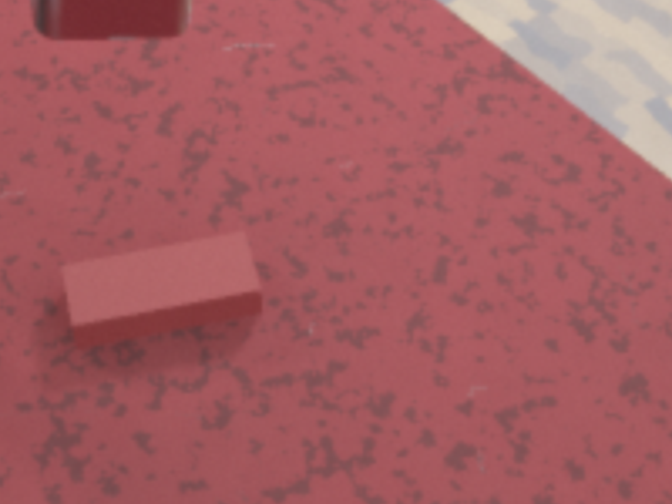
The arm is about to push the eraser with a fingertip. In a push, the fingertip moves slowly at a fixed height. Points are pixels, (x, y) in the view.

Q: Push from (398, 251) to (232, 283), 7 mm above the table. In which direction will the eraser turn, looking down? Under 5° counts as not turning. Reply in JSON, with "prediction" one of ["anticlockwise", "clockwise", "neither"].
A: {"prediction": "neither"}
